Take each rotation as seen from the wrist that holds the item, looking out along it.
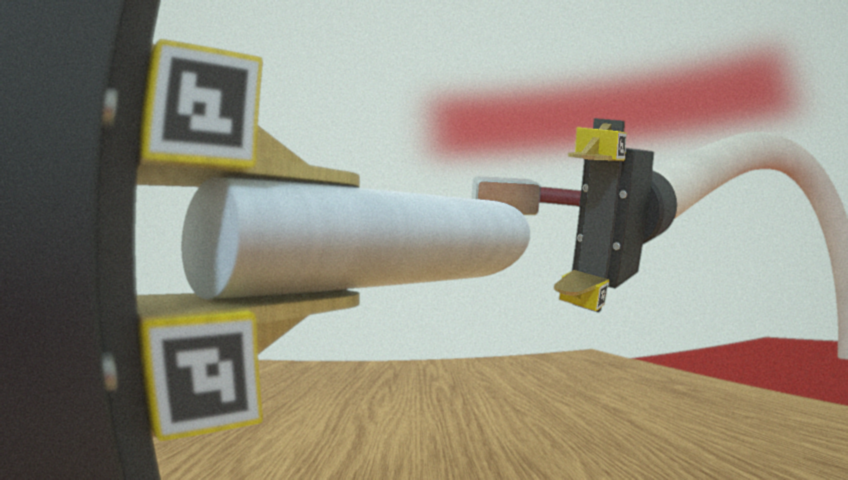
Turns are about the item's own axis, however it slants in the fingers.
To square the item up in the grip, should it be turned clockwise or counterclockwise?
Clockwise
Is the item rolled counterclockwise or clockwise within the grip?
Counterclockwise
